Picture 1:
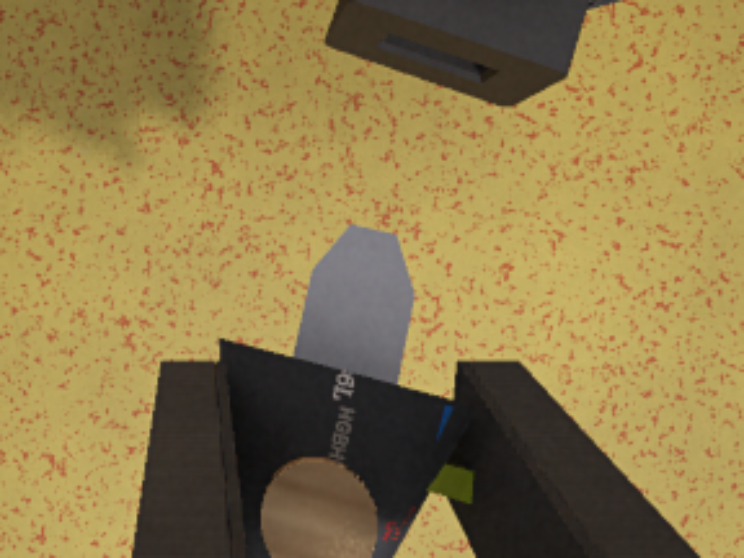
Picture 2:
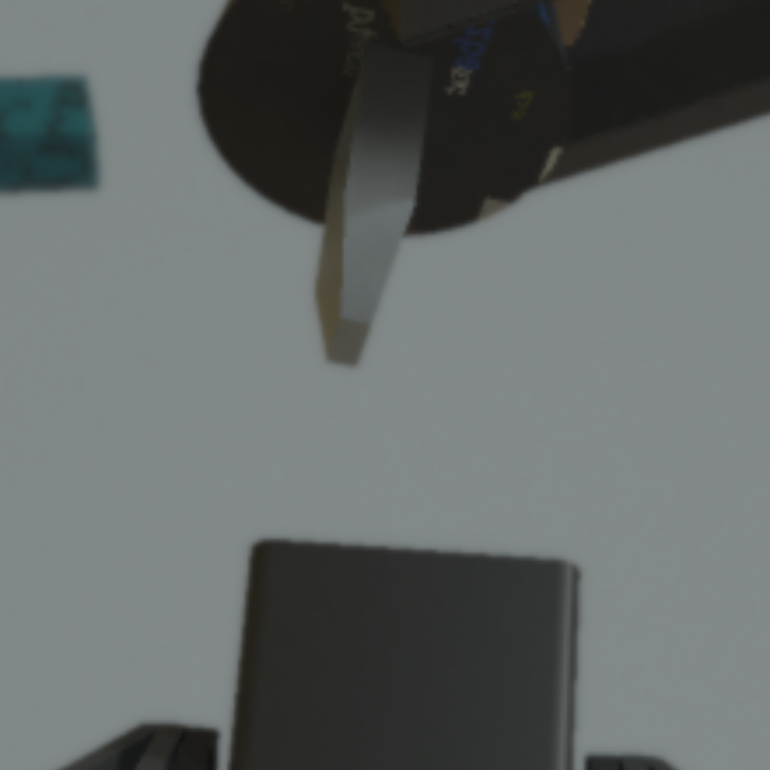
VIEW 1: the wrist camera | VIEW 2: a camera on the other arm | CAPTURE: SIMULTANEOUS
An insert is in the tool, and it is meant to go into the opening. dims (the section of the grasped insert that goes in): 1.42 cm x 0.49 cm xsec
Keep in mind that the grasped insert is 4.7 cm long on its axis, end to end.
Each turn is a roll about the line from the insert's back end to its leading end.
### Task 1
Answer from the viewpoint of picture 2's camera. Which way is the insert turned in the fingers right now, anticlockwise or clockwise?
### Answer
Clockwise
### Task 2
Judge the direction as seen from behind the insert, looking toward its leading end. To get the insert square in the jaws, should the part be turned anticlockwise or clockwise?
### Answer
Clockwise
